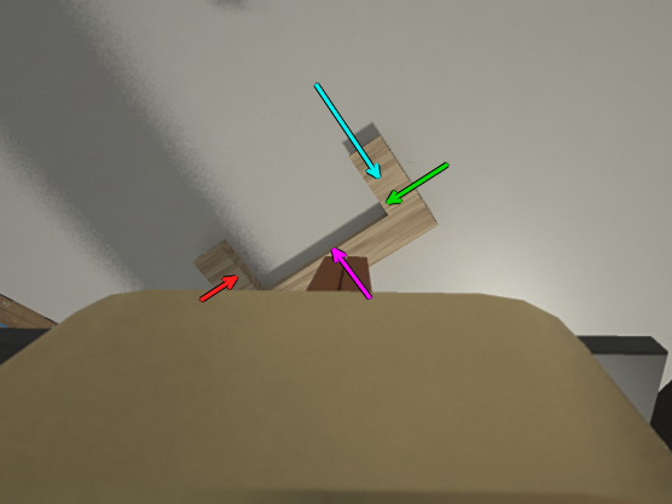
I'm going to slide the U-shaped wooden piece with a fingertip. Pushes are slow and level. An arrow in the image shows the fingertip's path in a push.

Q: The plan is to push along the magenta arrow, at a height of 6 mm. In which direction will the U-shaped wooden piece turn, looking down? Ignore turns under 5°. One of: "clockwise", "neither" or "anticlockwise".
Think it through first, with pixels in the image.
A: The push goes from (369, 297) to (334, 250).
In the image, it goes mostly up.
The center of mass is at (323, 252).
The push's line passes right of the center of mass.
Pushing up, right of the center of mass, turns it counterclockwise.
Answer: anticlockwise
